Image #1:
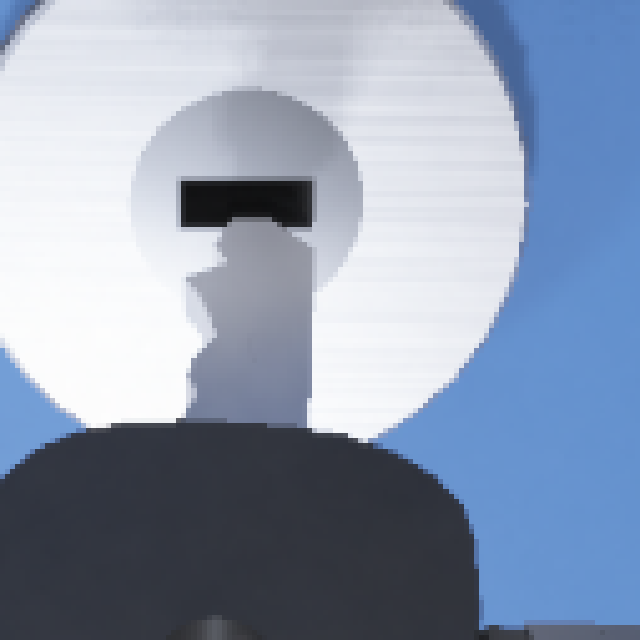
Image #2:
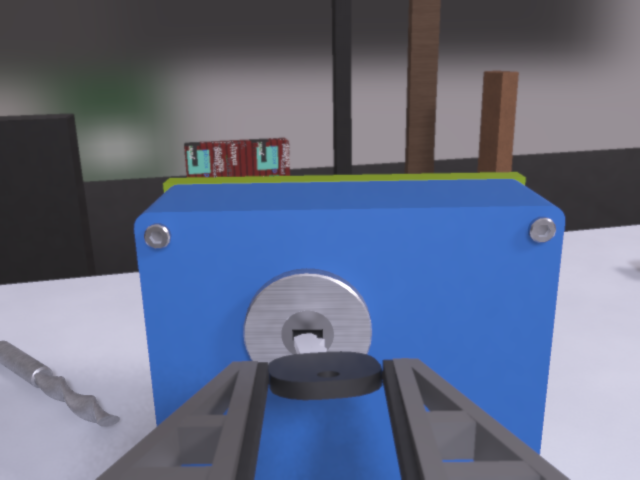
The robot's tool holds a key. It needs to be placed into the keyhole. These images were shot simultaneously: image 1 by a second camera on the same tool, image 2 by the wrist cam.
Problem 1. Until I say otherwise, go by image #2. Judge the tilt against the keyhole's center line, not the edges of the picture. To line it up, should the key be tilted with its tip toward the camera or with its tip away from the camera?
Tilt it 15° with its tip toward the camera.
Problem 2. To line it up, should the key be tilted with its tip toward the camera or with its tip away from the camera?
Tilt it 15° with its tip toward the camera.
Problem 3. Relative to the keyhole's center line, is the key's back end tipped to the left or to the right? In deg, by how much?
6° right
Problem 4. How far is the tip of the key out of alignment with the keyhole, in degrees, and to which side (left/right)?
6 degrees, left
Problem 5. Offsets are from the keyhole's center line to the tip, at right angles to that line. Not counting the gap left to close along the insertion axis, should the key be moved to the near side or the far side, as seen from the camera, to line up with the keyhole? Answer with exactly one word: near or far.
far
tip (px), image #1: (252, 236)
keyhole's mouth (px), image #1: (246, 203)
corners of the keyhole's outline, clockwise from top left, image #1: (178, 177), (314, 178), (313, 229), (177, 228)
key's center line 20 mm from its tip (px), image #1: (235, 446)
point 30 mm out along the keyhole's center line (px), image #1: (315, 368)
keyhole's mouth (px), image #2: (307, 334)
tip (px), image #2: (307, 338)
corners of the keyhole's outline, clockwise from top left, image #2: (292, 329), (322, 329), (323, 339), (292, 340)
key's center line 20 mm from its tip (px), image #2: (317, 359)
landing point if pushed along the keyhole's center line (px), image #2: (307, 331)
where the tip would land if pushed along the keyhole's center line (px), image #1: (245, 220)
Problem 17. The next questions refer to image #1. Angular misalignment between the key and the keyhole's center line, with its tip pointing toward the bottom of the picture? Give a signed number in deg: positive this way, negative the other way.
-14
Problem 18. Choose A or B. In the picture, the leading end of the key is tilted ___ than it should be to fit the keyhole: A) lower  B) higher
B
